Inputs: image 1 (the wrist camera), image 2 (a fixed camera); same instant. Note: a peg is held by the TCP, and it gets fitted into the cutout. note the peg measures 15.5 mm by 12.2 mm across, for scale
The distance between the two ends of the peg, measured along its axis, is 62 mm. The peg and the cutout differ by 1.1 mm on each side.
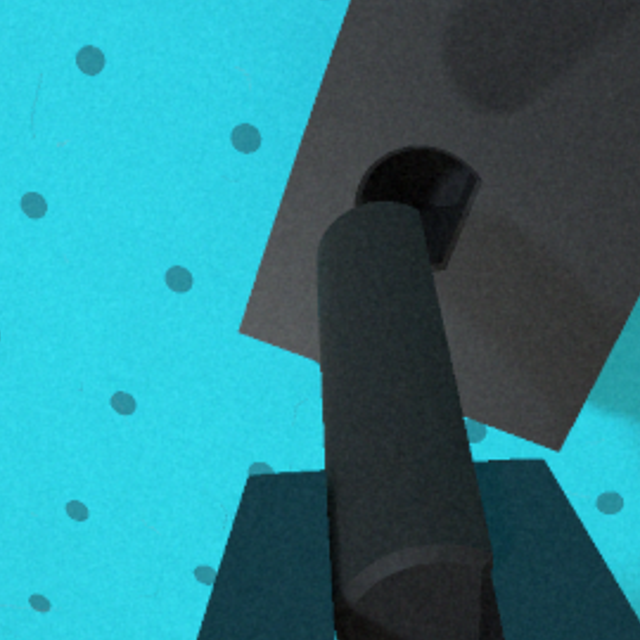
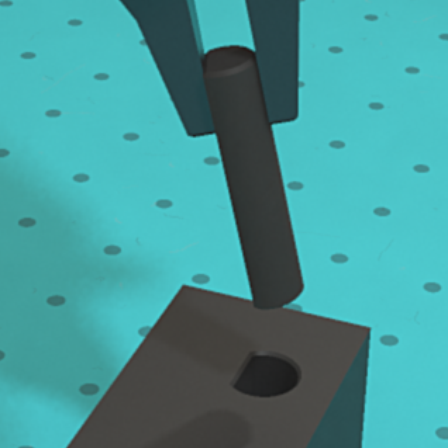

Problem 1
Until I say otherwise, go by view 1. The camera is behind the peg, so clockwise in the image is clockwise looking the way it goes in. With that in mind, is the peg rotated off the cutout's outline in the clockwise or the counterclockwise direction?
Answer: It's rotated off in the counterclockwise direction.

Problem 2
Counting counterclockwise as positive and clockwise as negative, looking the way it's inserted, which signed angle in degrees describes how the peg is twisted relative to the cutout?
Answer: 20°

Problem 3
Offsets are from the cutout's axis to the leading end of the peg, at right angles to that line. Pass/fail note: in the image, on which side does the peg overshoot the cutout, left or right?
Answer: Left

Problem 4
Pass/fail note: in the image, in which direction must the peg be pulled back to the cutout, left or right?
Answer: Right

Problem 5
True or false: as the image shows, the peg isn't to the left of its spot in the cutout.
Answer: False

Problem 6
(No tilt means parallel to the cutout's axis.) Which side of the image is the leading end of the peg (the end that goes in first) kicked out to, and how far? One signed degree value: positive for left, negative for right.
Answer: 13°

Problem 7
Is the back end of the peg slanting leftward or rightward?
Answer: It slants rightward.

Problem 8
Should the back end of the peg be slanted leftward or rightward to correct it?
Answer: It should be slanted leftward.

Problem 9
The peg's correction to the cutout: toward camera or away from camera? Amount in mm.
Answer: Away from camera, 3.8 mm.

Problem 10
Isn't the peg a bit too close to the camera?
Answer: Yes

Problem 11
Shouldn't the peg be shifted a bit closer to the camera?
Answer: No
